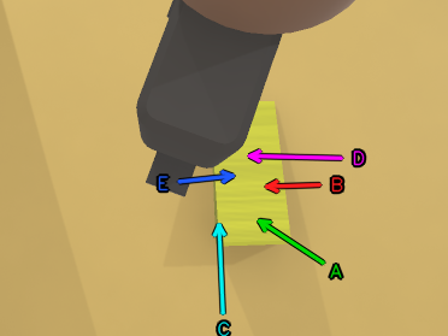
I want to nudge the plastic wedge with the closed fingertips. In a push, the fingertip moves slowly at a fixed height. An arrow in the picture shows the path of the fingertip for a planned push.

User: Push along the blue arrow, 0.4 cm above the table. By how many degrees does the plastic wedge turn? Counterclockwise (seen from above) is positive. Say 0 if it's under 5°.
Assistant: -22
